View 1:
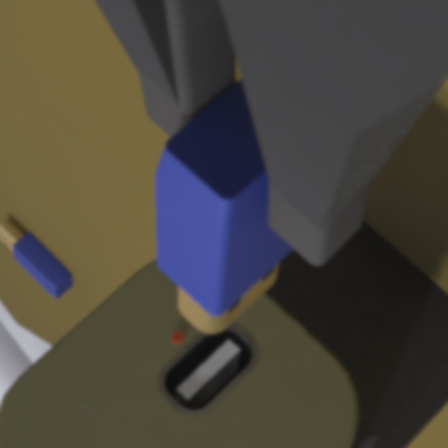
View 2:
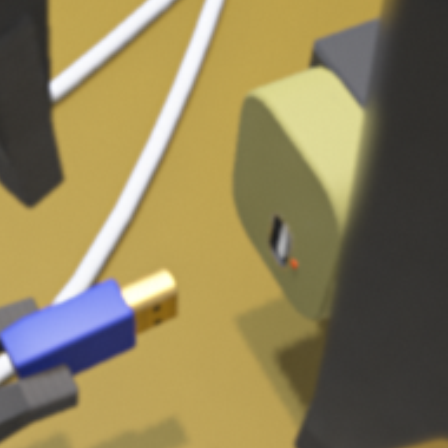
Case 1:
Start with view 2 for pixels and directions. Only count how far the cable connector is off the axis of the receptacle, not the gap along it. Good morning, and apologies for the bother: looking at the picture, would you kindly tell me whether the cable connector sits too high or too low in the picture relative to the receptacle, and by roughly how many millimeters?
Too low, by 1.2 mm
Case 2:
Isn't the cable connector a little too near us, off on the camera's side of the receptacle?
No
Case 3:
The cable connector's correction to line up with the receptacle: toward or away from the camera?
Toward
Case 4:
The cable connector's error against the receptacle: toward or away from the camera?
Away
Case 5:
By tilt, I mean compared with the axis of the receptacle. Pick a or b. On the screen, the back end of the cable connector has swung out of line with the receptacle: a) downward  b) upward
a
